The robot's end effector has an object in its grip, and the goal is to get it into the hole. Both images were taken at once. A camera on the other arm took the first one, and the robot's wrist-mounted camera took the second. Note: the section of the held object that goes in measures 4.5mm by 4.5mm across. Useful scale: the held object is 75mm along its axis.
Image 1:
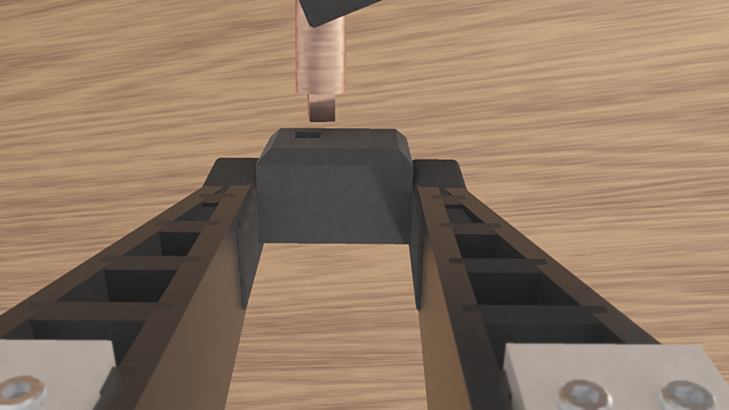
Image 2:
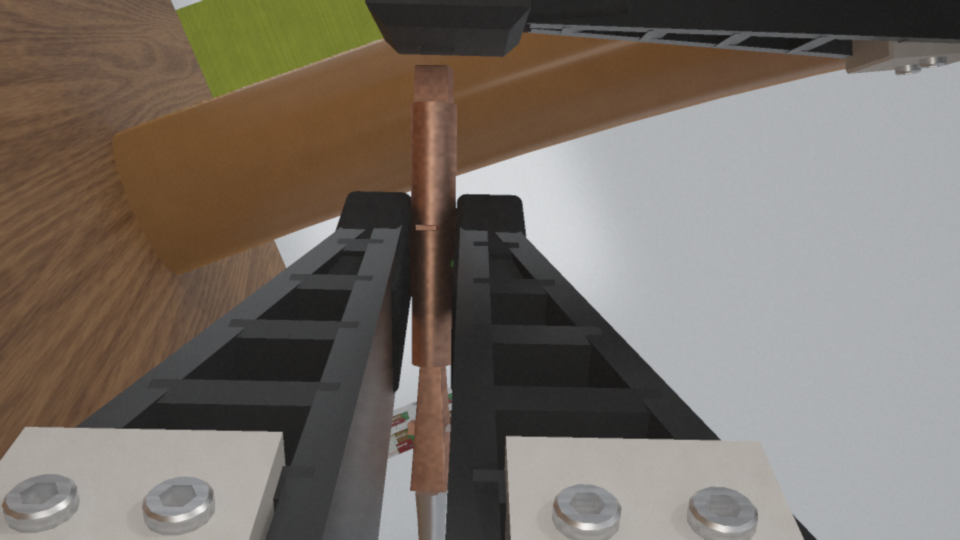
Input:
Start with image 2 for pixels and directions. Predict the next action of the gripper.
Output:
Turn the object 8° clockwise, as seen from its rear end. Shift the object 2.5 mm to the far side. Then slide it straight in.
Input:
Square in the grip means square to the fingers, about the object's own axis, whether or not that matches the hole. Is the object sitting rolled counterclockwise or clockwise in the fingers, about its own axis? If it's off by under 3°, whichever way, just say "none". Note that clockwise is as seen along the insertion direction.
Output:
counterclockwise
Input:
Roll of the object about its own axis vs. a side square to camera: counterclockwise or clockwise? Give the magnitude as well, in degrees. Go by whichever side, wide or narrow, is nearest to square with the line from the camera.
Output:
11° counterclockwise
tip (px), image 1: (321, 119)
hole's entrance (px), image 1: (307, 135)
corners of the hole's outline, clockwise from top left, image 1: (295, 131), (321, 132), (319, 138), (292, 138)
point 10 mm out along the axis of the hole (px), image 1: (306, 78)
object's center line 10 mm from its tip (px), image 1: (320, 61)
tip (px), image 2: (434, 67)
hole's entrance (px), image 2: (436, 49)
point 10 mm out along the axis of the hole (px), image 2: (435, 123)
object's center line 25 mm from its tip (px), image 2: (433, 255)
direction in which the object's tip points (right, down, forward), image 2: [0.01, -1.00, -0.07]
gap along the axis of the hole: 2.8 mm
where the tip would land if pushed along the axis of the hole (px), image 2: (434, 46)
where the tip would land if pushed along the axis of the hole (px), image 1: (321, 134)
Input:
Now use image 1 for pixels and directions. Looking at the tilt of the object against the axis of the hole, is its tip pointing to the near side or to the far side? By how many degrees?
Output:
1° to the far side
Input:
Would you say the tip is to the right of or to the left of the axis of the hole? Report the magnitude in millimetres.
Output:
2.5 mm right
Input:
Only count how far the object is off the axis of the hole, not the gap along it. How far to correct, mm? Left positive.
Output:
2.5 mm
